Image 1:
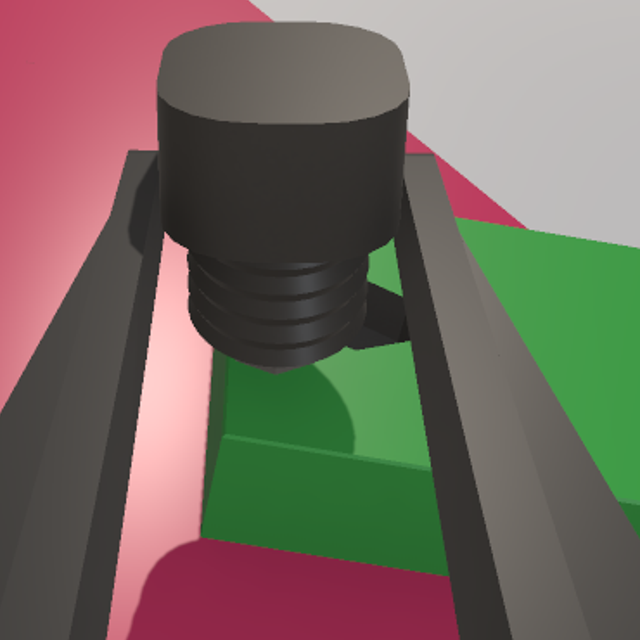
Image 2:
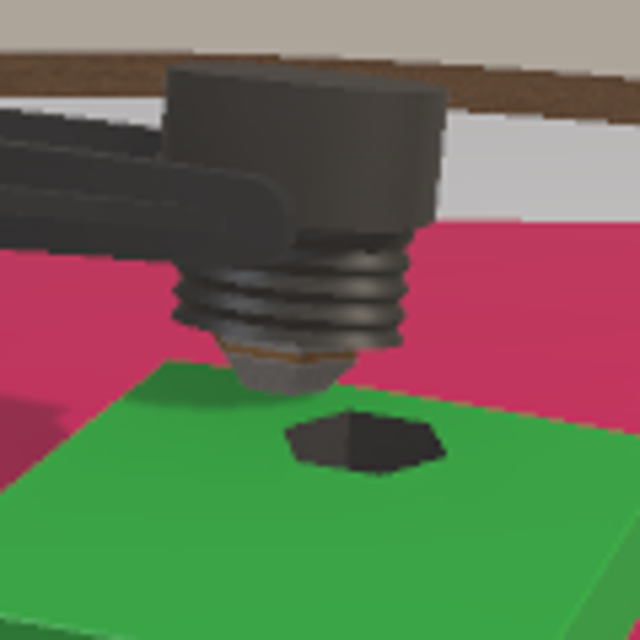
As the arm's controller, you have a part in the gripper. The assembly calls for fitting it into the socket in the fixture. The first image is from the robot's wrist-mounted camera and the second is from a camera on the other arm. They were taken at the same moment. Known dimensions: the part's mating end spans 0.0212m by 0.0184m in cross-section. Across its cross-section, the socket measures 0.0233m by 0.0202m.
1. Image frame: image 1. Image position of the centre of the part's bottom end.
(275, 349)

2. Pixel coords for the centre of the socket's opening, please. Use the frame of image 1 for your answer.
(350, 308)

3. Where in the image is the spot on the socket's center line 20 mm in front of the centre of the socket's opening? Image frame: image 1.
(380, 198)

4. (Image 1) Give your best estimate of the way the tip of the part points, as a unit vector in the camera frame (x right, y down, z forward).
[0.01, 0.87, 0.49]

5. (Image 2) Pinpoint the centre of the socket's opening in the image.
(364, 441)

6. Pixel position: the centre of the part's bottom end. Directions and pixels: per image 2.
(281, 385)

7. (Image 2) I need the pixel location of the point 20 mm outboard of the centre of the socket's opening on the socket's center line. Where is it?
(368, 299)

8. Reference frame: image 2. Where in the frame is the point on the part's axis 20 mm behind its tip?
(293, 244)

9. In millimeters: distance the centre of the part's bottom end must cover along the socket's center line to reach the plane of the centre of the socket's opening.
1.1 mm

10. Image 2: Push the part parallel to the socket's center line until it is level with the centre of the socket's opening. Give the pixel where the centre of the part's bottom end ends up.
(281, 392)

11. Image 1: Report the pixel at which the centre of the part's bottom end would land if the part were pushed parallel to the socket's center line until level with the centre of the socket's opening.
(274, 356)

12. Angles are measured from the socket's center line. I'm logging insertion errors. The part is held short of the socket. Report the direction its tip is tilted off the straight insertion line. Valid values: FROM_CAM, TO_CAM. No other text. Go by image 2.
TO_CAM

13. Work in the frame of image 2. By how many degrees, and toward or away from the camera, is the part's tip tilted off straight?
9 degrees, toward the camera.

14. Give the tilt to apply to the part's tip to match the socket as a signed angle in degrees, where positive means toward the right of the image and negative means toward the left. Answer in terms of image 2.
+4°

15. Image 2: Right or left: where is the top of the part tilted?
right

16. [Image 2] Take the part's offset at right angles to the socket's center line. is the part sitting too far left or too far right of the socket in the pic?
too far left

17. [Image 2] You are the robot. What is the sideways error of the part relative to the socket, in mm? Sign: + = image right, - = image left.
-11.4 mm

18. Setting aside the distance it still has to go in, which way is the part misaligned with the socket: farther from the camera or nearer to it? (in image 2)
Farther
